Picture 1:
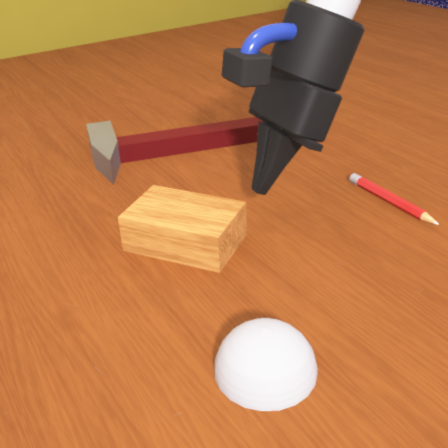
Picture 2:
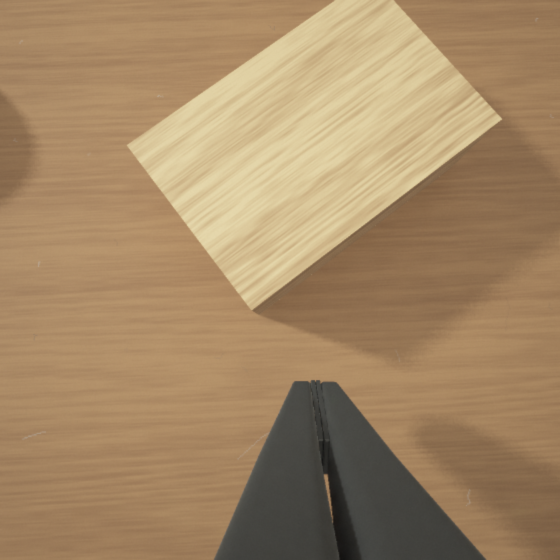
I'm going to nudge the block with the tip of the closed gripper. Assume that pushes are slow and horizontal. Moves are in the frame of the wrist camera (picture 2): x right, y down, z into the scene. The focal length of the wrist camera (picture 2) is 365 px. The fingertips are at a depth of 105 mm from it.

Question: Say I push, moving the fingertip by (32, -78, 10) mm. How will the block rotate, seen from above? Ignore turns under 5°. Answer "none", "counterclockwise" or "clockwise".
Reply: counterclockwise

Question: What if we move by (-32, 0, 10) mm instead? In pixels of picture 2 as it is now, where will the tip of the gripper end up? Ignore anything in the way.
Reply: (208, 384)

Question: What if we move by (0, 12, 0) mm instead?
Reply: (314, 435)

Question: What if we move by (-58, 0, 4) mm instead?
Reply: (119, 390)

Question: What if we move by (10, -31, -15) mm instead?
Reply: (360, 287)
